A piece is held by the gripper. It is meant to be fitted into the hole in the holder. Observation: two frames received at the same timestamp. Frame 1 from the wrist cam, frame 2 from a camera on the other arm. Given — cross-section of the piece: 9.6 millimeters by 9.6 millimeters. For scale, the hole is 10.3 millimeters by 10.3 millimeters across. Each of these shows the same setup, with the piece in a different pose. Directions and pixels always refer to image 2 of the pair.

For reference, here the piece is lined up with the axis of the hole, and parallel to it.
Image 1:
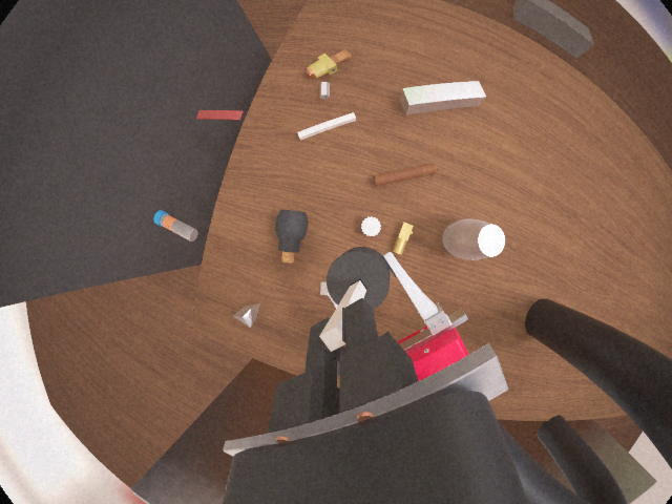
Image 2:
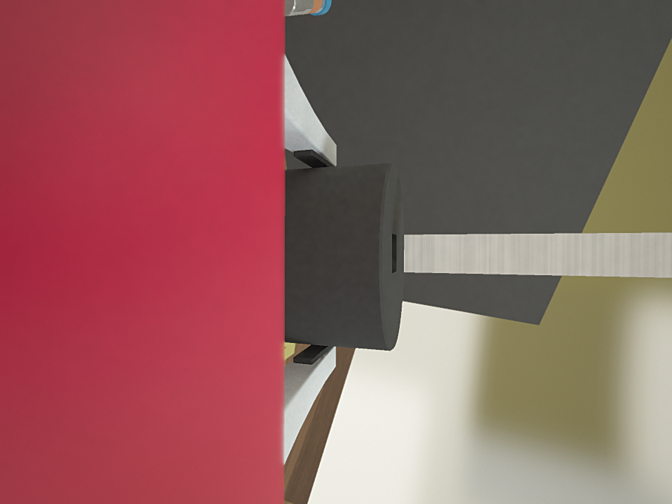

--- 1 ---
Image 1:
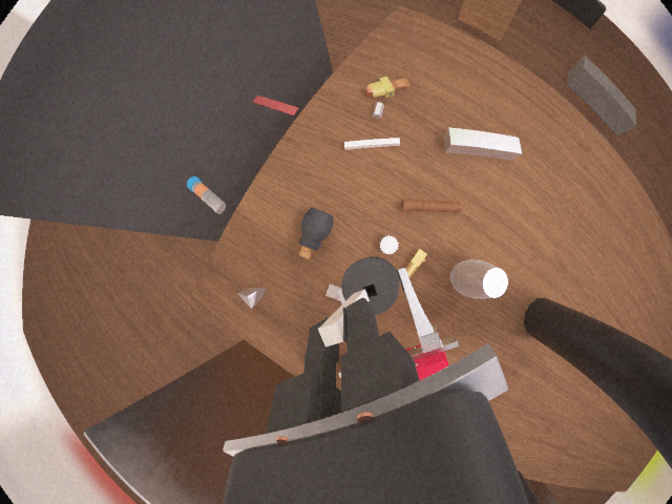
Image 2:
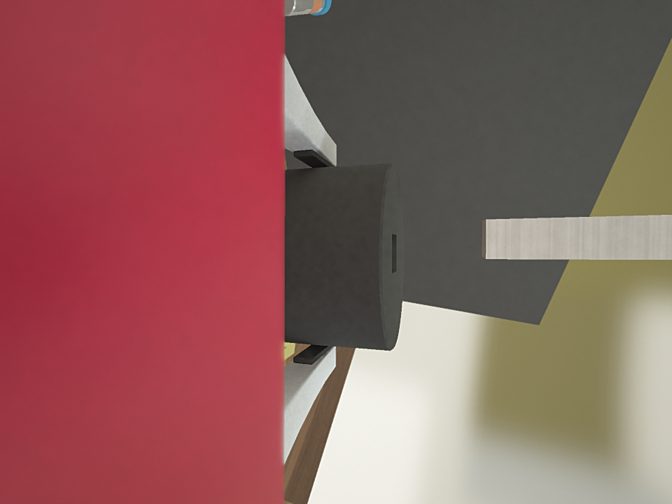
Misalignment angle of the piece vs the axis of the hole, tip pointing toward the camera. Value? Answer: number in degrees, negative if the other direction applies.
-0.8

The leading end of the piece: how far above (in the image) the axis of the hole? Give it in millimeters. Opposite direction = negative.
3.8

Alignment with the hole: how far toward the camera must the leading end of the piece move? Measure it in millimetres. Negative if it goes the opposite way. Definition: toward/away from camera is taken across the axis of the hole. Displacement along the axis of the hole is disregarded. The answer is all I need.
0.6

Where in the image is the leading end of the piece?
[483, 238]

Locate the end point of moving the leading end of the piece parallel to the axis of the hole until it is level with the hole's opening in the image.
[394, 239]

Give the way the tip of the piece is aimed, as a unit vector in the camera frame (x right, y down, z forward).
[-0.96, 0.00, 0.29]

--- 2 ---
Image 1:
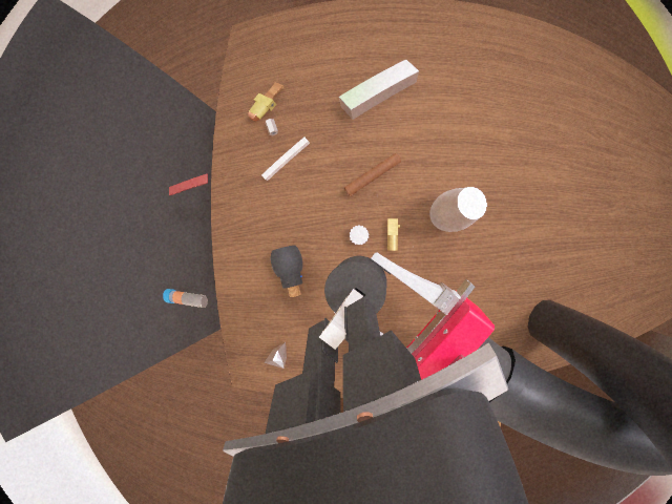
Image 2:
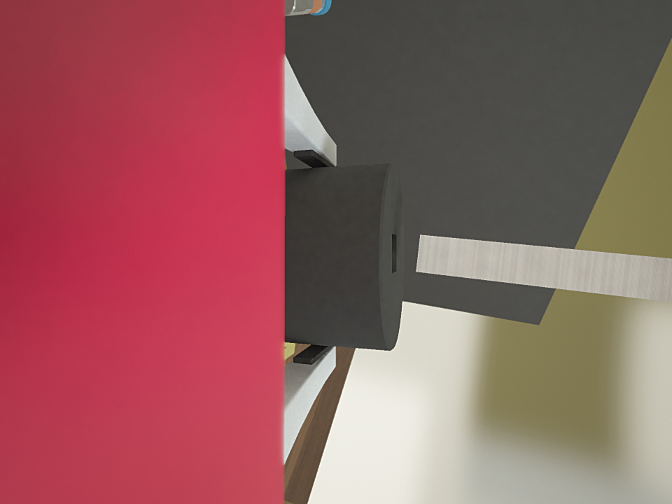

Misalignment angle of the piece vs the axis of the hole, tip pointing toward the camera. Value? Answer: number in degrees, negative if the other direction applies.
2.0

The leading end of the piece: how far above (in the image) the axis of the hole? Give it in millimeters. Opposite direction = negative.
0.0

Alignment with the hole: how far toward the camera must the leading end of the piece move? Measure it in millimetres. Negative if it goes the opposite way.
1.7

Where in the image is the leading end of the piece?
[418, 253]

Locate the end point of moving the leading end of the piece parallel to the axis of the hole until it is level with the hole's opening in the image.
[395, 253]

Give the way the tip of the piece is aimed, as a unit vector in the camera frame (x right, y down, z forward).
[-0.96, -0.11, 0.24]
